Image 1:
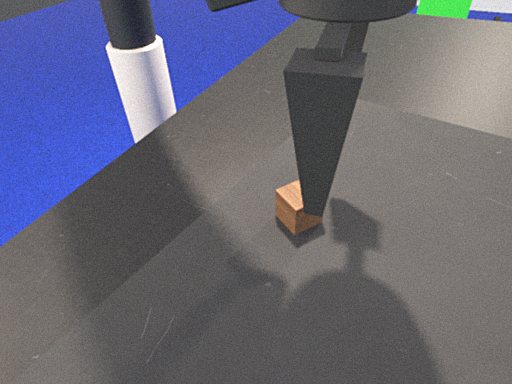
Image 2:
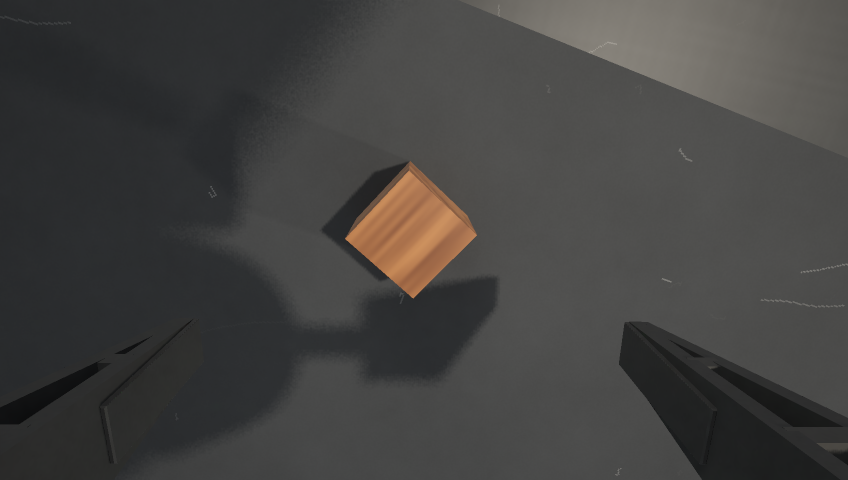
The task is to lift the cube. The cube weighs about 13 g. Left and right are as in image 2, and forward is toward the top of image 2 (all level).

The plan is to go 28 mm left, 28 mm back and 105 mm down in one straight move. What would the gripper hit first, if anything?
The table
